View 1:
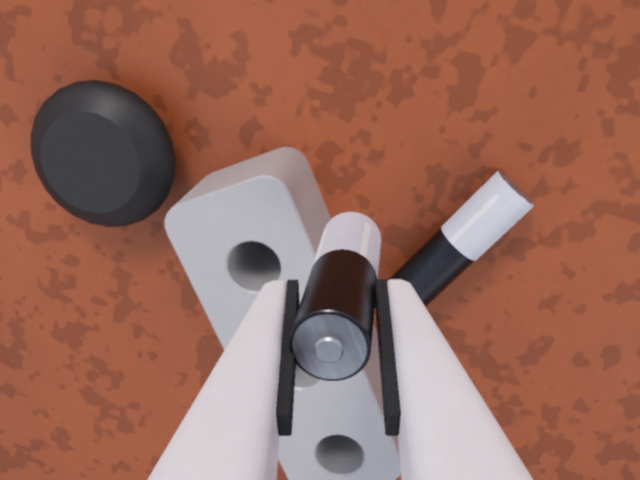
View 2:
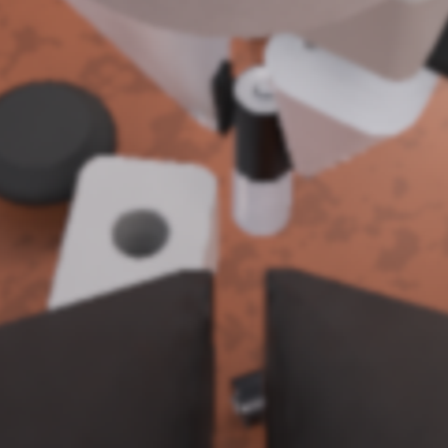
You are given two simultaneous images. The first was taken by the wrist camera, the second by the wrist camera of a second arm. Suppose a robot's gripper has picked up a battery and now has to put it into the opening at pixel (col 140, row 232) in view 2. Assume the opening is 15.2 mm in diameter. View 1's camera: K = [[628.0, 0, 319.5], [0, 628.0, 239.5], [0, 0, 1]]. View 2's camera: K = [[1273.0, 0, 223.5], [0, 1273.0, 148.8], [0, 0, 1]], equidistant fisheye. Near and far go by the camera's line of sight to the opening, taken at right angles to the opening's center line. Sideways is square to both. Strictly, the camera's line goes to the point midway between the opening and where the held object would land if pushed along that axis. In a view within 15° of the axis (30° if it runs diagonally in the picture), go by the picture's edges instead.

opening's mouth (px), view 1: (253, 267)
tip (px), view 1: (351, 238)
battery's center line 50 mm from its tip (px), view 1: (329, 347)
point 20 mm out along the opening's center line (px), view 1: (234, 300)
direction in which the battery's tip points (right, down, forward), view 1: [0.12, -0.38, 0.92]
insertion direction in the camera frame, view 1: [0.13, -0.37, 0.92]
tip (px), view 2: (261, 212)
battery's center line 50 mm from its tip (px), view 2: (264, 89)
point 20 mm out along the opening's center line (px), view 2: (134, 189)
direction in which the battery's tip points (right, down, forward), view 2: [0.01, 0.58, 0.81]
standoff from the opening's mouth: 1.12 cm
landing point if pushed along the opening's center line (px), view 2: (261, 235)
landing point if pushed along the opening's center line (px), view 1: (355, 223)
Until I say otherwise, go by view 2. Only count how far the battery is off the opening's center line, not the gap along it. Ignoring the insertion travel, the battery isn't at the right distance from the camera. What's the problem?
It's too close to the camera.
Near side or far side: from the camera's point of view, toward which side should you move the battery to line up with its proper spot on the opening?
Far side
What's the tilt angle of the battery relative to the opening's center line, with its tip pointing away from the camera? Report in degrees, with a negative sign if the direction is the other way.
+1
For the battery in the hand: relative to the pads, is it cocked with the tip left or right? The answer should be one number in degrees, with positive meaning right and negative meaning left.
+6
